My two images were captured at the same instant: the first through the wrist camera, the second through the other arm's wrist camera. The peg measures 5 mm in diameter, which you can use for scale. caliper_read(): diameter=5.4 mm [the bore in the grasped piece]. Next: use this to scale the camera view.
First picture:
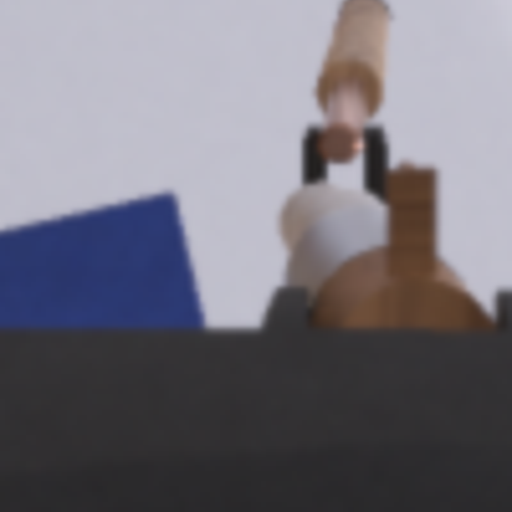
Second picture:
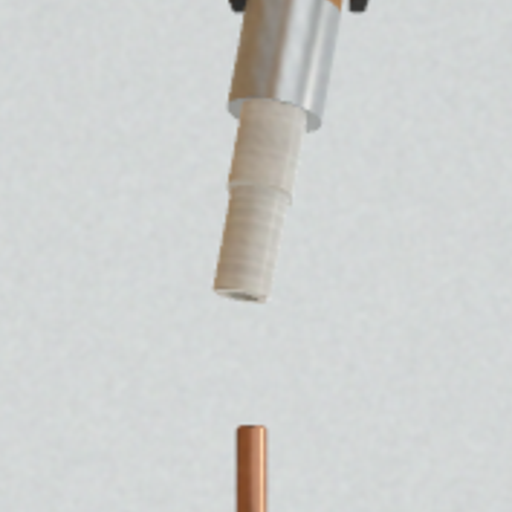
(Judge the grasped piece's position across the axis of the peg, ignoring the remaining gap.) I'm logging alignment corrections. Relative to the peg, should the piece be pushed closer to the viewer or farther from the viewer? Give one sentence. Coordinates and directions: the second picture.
It should be pushed farther from the viewer.
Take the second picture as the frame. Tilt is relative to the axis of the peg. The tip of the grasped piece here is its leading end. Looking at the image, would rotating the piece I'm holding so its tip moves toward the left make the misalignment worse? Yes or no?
Yes
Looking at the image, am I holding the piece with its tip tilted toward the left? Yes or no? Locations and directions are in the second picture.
Yes
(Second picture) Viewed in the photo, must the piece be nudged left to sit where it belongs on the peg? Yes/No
No
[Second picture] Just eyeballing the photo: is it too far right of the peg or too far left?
It's too far left.
